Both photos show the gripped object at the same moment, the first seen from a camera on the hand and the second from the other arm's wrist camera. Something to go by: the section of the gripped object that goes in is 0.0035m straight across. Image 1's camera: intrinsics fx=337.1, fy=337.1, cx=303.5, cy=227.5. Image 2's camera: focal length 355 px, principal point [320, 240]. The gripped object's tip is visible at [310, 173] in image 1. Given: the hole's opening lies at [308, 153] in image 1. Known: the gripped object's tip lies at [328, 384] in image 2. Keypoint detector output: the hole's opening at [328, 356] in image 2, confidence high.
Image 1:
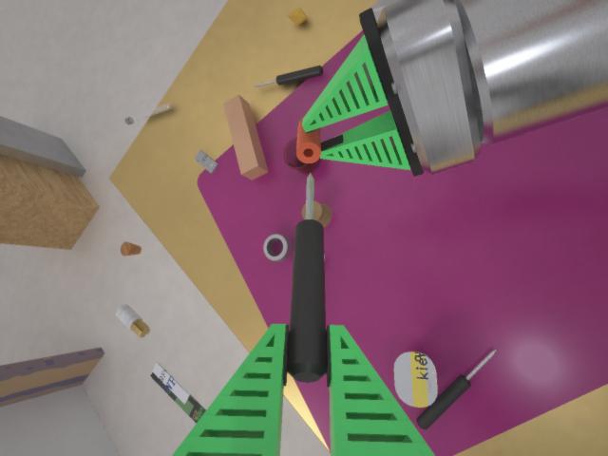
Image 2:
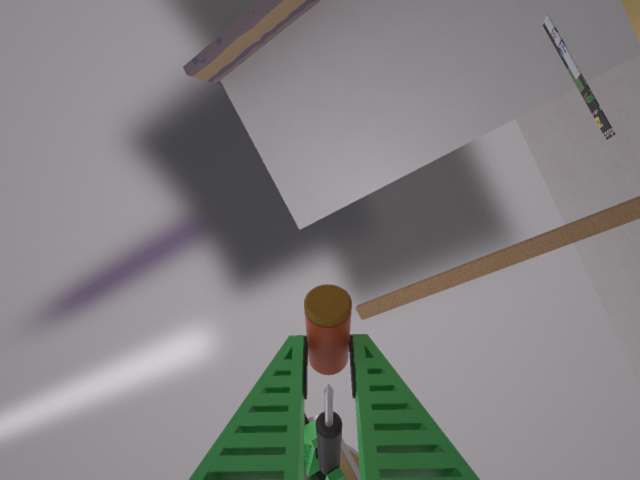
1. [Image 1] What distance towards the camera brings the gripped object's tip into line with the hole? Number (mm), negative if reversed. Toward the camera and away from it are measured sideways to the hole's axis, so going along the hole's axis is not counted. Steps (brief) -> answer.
Image 1: tip at [310, 173], hole at [308, 153]
Image 2: tip at [328, 384], hole at [328, 356]
Let g be the gap along the axis, d the offset away from image 1's camera, and s the offset to the right in image 1
s ≈ 1.2 mm
In image 1 it looks 9.6 mm out along the axis: 0.55 g + 0.84 d = 9.6
In image 2 it looks 10.0 mm out along the axis: 0.48 g - 0.42 d + 0.77 s = 10.0
Solving: g = 18.4 mm, d = -0.6 mm
Answer: -0.6
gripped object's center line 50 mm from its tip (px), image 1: [309, 249]
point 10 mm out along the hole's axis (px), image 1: [308, 164]
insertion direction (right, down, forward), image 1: [0.02, -0.71, 0.70]
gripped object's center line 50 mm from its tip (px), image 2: [329, 432]
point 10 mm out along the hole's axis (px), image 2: [328, 370]
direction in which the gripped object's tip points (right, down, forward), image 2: [-0.02, -0.73, -0.69]
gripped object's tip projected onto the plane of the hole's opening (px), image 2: [328, 359]
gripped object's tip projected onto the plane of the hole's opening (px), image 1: [310, 152]
